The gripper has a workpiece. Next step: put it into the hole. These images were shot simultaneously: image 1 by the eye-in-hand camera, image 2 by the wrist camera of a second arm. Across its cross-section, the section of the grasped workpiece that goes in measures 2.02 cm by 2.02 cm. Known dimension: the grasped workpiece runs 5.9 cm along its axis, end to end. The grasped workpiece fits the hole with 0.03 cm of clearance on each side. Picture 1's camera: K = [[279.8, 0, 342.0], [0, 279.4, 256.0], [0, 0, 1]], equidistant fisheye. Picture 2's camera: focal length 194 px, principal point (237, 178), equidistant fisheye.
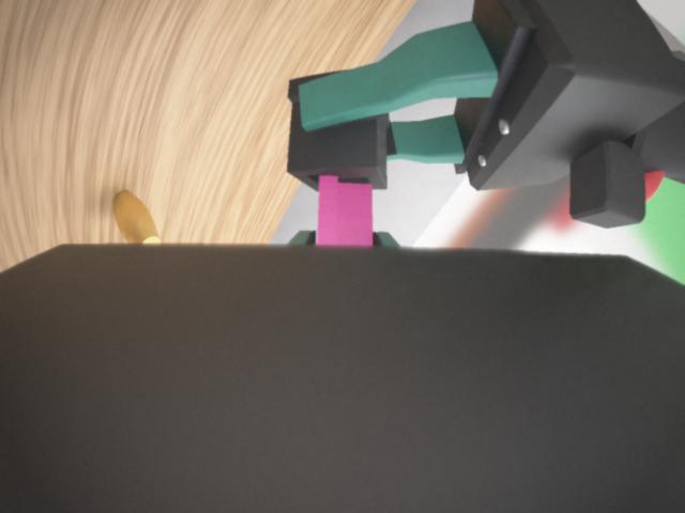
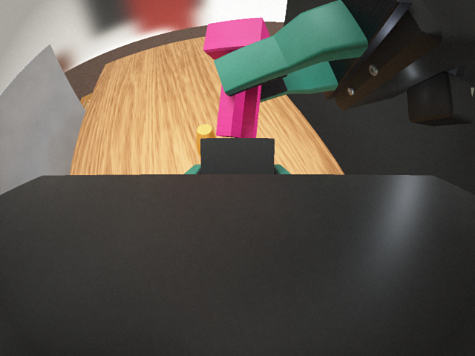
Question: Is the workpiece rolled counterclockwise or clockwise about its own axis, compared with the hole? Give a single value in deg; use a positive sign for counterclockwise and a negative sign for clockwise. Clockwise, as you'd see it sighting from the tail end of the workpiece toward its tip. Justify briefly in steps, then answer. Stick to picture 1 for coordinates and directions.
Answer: Across its tip, its midline runs from (319, 185) to (370, 187)
Matched to the hole, that would run from (320, 188) to (370, 184)
So it's rolled about 20° clockwise
Answer: -20

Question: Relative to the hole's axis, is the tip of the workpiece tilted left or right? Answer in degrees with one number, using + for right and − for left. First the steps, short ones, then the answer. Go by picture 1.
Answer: Tip at (345, 186)
20 mm back along its center line: (344, 236)
If it were straight, that would be at (344, 237)
The difference has a component of 0.1 px right
At about 2.65 px/mm, that's 0.1 / 2.65 = 0.0 mm
Its tail end leans asin(0.0 / 20) = 0° that way
Answer: 0

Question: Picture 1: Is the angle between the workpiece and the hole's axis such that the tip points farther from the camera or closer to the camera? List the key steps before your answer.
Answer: If it were straight, the workpiece would be seen about 76° from end-on
It's seen about 69° from end-on
Its tail end leans 76 - 69 = 7° closer to the camera, so its tip points farther from the camera
Answer: farther
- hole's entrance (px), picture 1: (341, 181)
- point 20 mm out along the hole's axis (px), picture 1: (340, 233)
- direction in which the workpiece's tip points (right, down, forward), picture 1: [0.02, -0.99, 0.11]
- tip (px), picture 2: (231, 136)
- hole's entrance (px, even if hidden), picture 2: (237, 139)
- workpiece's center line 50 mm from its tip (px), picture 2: (241, 46)
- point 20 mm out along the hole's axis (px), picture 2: (237, 100)
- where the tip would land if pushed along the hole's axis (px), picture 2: (231, 139)
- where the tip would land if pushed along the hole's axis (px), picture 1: (345, 183)

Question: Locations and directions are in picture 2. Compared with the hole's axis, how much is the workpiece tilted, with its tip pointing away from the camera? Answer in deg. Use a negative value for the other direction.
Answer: +2

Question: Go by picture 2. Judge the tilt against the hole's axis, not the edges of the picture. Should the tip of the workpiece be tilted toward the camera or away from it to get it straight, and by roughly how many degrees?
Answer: Toward the camera, 2°
